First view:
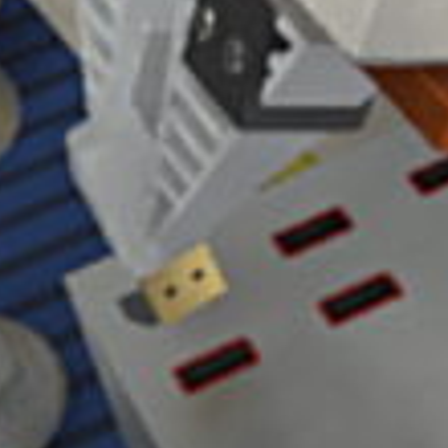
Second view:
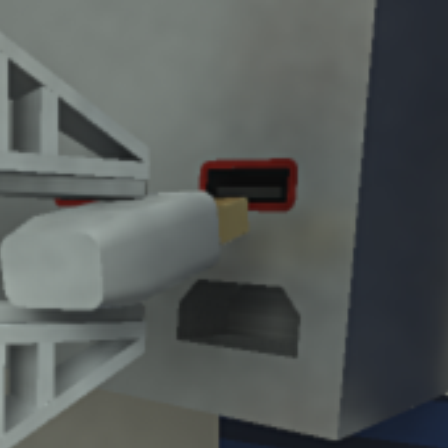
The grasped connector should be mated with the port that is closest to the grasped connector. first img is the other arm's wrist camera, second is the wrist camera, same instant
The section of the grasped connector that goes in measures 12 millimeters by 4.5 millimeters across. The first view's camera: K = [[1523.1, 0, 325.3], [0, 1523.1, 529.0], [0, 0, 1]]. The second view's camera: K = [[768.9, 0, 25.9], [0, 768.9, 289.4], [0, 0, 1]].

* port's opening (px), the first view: x=216, y=365
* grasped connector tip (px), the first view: x=191, y=302
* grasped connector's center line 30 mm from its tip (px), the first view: x=119, y=158
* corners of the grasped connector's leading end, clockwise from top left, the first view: x=155, y=314, x=216, y=276, x=228, y=289, x=166, y=327
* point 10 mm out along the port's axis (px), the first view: x=206, y=327
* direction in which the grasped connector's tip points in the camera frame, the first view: [0.30, 0.61, 0.74]
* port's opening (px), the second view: x=245, y=185
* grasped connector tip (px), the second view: x=203, y=216
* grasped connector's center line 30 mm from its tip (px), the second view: x=83, y=259
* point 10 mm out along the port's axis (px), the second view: x=210, y=178
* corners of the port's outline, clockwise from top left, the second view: x=207, y=168, x=290, y=167, x=287, y=203, x=204, y=202
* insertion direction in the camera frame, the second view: [0.67, -0.01, 0.74]
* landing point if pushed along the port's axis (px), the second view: x=243, y=221
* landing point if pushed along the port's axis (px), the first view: x=203, y=345
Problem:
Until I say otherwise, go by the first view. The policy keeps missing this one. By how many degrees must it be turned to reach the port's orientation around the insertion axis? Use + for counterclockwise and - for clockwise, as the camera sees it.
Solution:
-3.5°
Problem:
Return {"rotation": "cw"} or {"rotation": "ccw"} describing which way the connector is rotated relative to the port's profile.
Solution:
{"rotation": "ccw"}
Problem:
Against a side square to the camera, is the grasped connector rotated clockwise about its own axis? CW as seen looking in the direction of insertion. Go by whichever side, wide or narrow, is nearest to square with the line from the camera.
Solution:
no
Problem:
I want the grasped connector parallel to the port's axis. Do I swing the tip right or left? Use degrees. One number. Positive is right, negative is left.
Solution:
-9.1
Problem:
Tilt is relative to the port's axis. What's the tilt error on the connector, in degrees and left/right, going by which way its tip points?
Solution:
9.1° right
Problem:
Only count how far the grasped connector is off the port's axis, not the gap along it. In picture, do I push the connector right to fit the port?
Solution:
Yes
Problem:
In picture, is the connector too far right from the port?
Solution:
No
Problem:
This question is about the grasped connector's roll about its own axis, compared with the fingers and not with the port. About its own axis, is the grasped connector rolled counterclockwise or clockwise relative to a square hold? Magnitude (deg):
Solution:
counterclockwise, 1.4°
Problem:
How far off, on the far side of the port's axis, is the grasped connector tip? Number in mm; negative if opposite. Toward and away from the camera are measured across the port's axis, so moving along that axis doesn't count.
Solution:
4.9
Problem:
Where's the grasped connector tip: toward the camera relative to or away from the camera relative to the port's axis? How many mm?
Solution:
away, 4.9 mm
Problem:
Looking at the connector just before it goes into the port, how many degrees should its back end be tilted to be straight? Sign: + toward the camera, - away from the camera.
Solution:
+9.4°
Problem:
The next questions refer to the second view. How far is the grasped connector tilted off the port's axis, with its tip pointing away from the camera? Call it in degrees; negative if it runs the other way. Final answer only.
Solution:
8.3
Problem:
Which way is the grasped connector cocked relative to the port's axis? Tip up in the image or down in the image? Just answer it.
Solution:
up
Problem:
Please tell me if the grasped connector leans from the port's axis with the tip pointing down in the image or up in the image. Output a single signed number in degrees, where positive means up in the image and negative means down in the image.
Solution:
10.1
